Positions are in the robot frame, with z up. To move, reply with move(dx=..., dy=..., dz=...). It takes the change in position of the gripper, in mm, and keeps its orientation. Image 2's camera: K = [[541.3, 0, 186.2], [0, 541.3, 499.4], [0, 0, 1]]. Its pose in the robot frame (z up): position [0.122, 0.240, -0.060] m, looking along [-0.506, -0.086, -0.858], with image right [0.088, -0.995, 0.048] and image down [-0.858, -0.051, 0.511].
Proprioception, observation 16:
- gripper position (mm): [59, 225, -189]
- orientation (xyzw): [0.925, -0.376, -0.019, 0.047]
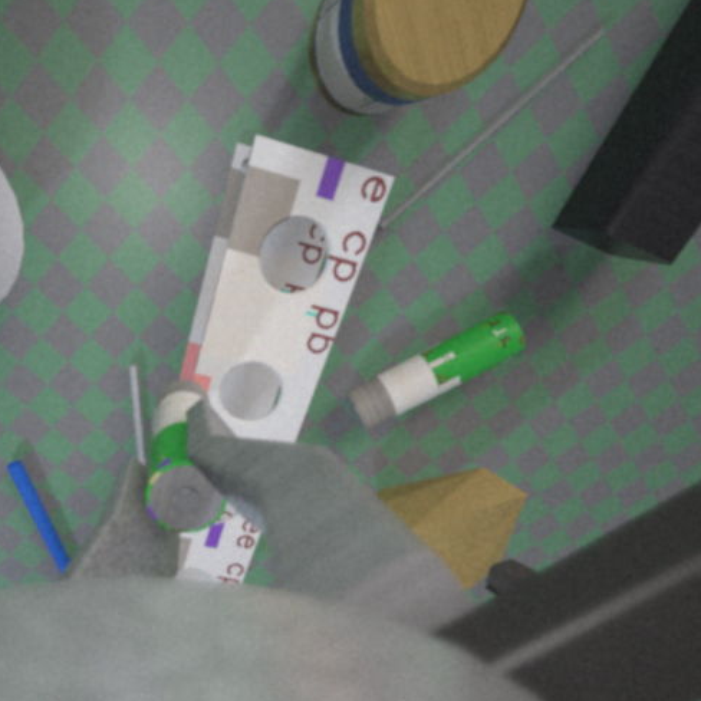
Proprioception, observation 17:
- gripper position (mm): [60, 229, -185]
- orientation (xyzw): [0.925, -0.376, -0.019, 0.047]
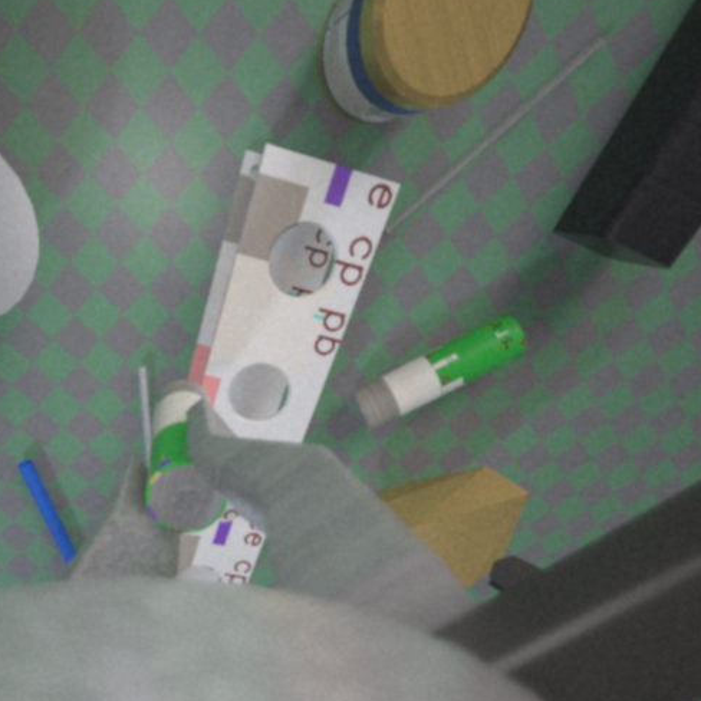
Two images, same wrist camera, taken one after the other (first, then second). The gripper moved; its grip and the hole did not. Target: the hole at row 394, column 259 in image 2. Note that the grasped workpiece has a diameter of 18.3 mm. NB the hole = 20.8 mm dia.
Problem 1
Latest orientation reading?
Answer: [0.925, -0.376, -0.019, 0.047]

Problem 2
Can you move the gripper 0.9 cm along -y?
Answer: move(dx=0, dy=-9, dz=0)
